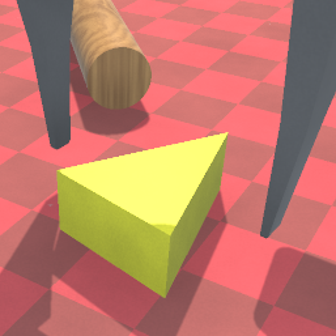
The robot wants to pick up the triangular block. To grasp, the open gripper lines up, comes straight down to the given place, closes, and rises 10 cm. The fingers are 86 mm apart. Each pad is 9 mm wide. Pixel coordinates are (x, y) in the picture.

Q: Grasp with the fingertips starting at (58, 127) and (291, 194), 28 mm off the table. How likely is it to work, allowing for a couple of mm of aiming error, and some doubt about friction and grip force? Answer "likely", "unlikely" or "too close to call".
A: unlikely
